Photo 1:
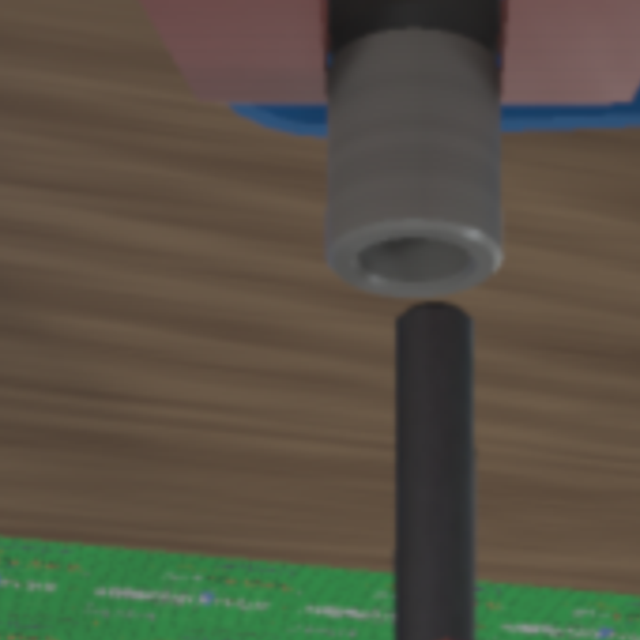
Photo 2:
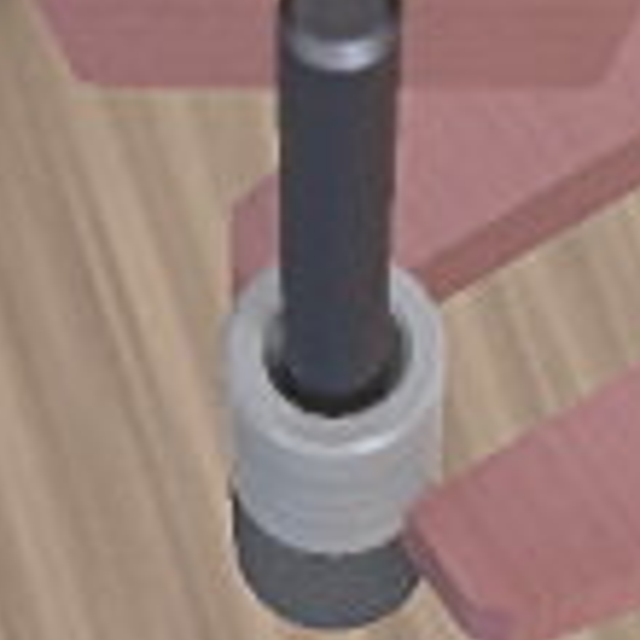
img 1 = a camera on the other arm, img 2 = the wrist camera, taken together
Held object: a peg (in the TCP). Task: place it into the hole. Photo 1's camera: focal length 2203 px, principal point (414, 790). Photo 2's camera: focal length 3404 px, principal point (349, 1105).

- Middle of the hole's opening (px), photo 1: (414, 264)
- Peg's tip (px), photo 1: (434, 313)
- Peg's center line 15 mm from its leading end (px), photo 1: (435, 561)
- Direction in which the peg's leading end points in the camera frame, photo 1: [0.00, -0.98, 0.20]
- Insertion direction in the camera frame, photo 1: [0.00, -0.98, 0.19]
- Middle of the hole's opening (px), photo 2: (333, 347)
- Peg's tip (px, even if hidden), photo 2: (334, 351)
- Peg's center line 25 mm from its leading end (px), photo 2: (339, 54)
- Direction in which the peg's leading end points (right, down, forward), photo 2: [-0.01, 0.22, 0.97]
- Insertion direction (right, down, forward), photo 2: [-0.01, 0.22, 0.98]
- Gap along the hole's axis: 2.7 mm
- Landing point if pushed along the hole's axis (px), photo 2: (334, 377)
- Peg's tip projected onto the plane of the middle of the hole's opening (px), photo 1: (434, 270)
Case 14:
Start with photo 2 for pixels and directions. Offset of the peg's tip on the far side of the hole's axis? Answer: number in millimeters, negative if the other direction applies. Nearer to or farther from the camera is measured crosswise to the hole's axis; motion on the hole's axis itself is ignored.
-1.4
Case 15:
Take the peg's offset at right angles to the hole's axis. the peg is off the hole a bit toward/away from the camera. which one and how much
toward, 1.4 mm
